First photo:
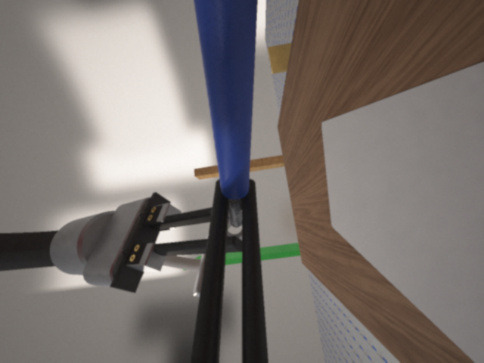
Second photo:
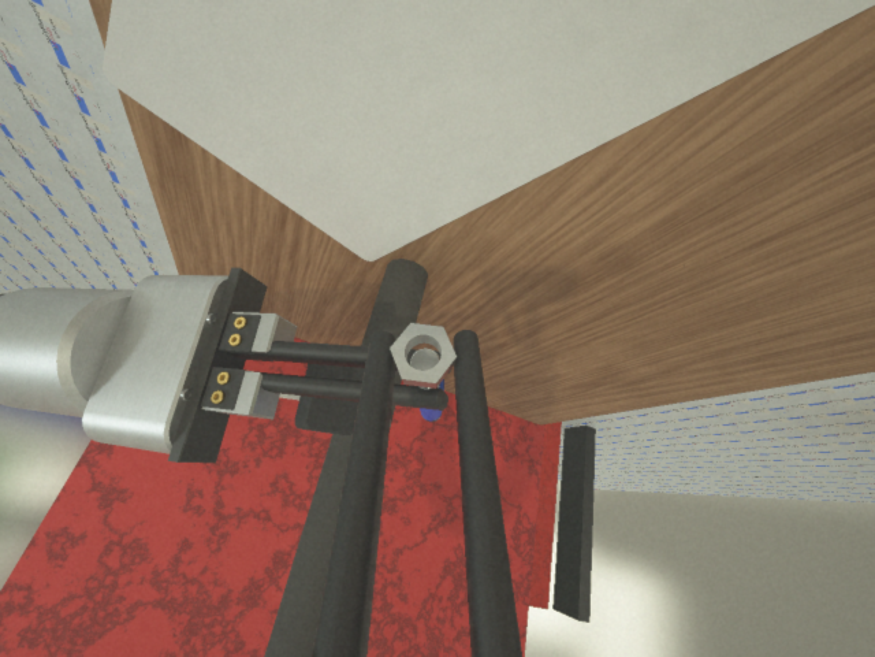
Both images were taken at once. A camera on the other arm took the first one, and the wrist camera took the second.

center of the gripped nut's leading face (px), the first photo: (234, 227)
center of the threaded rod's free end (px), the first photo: (236, 220)
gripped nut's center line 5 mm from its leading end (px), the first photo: (234, 229)
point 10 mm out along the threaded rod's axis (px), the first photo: (236, 227)
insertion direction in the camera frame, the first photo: [0.00, -0.58, -0.81]
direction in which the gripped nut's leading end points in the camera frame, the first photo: [0.00, -0.58, -0.81]
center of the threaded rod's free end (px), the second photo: (425, 362)
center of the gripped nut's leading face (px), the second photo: (424, 359)
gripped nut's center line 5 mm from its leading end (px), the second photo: (423, 355)
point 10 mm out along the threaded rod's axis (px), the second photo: (424, 354)
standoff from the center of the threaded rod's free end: 10 mm
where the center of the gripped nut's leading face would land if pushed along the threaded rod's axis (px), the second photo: (425, 367)
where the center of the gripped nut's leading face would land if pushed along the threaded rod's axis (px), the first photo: (234, 220)
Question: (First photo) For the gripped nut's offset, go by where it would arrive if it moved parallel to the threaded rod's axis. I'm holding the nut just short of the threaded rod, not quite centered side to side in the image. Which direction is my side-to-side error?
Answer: Leftward.
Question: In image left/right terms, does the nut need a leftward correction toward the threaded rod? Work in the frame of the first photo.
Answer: No
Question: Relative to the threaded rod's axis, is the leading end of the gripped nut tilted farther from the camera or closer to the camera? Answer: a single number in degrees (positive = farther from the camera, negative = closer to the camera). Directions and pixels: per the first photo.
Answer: 0
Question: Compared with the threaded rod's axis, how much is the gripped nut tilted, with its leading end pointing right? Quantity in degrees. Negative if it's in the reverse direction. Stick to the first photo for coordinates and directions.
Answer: 0
